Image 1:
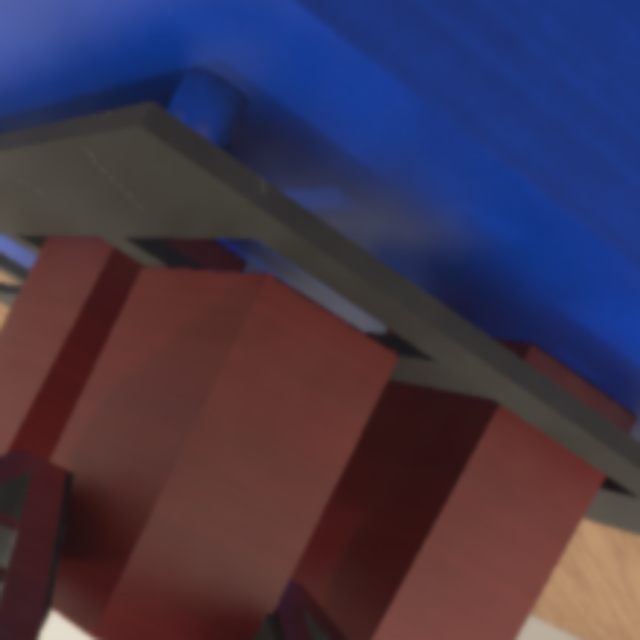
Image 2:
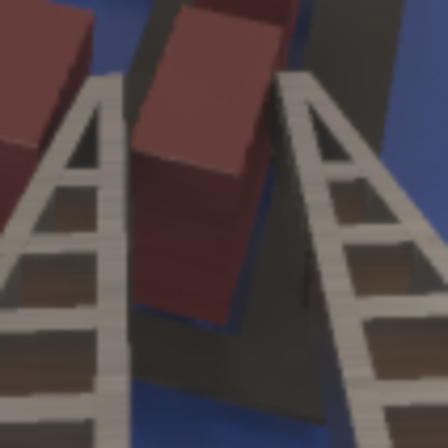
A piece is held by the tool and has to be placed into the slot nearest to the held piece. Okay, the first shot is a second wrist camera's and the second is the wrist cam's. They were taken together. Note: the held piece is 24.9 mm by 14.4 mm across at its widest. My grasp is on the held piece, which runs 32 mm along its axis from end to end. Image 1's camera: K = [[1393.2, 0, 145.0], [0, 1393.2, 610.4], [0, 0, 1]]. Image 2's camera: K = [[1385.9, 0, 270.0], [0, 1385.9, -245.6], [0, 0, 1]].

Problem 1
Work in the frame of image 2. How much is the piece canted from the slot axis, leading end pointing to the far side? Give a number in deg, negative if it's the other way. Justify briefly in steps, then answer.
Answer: Leading end at (197,236)
30 mm back along its center line: (208,96)
If it were straight, that would be at (216,94)
The difference has a component of 2.9 px to the near side
At about 6.02 px/mm, that's 2.9 / 6.02 = 0.5 mm
Its tail end leans asin(0.5 / 30) = 1° that way, so its leading end points to the far side
Final answer: 1
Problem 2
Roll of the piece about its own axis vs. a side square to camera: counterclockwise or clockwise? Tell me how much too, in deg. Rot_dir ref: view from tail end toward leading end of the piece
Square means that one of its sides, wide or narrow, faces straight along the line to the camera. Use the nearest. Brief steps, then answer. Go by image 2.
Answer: Across its leading end, its midline runs from (148,224) to (246,248)
Square to the camera, that would run from (146,233) to (247,240)
So it's rolled about 11° clockwise
Final answer: 11° clockwise
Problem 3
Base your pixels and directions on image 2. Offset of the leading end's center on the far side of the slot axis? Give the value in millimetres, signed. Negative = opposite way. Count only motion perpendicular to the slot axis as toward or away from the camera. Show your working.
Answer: Image 2: leading end at (197,236), slot at (193,225)
Image 1: leading end at (264,305), slot at (268,294)
Let g be the gap along the axis, d the offset away from image 2's camera, and s the offset to the right in image 2
s ≈ 0.8 mm
In image 2 it looks -1.4 mm out along the axis: 0.59 g + 0.81 d = -1.4
In image 1 it looks 1.0 mm out along the axis: 0.98 g + 0.17 d - 0.05 s = 1.0
Solving: g = 1.6 mm, d = -2.9 mm
Final answer: -2.9
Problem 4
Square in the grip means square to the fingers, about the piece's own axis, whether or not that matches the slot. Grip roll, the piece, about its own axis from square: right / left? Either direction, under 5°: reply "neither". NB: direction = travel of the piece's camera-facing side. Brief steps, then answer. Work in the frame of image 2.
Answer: Across its leading end, its midline runs from (148,224) to (246,248)
Square in the fingers, that would run from (146,238) to (247,235)
So it's rolled about 18° left
Final answer: Left
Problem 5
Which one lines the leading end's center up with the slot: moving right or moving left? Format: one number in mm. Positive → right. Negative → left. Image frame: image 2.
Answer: -0.8
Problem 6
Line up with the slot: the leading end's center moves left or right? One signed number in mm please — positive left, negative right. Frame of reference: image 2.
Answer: 0.8
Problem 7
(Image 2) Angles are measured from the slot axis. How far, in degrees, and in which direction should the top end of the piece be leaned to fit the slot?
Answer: 2° to the right
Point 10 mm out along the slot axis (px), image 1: (216,392)
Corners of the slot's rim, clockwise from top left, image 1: (121,236), (256,239), (438,362), (277,336)
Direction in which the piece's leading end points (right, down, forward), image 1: [0.44, -0.90, -0.05]
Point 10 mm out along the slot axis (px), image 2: (199,181)
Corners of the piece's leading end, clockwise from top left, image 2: (172,155), (265,177), (224,327), (121,301)
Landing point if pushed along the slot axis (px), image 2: (196,243)
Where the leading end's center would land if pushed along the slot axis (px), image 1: (272,289)
